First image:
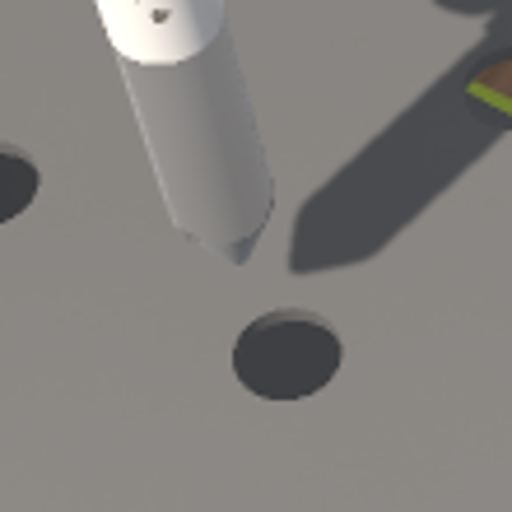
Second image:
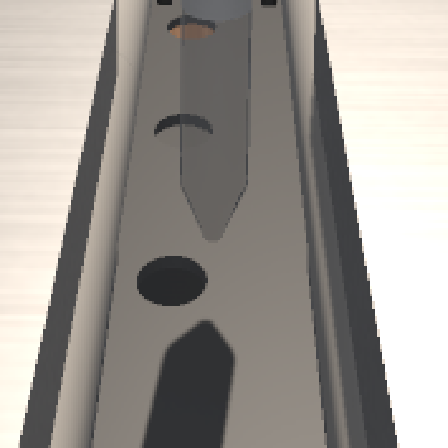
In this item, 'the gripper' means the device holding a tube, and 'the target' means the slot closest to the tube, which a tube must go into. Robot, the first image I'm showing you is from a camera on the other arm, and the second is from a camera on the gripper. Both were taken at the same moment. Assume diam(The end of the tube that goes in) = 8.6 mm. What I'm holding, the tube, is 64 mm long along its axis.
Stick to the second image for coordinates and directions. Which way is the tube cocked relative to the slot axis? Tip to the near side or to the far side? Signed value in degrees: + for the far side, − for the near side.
-1.0
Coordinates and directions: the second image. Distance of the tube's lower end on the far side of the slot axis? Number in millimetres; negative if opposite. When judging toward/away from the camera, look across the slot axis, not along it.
-2.3
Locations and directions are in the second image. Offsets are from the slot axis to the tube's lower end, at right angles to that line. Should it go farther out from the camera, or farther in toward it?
Farther out from the camera, 2.3 mm.
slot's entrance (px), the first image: (287, 354)
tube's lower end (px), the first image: (238, 253)
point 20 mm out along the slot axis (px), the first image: (250, 215)
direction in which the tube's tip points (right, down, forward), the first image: [0.04, 0.52, 0.85]
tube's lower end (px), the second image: (212, 236)
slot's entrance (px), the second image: (171, 280)
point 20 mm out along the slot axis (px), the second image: (172, 139)
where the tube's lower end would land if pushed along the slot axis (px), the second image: (212, 292)
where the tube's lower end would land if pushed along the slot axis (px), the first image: (253, 307)
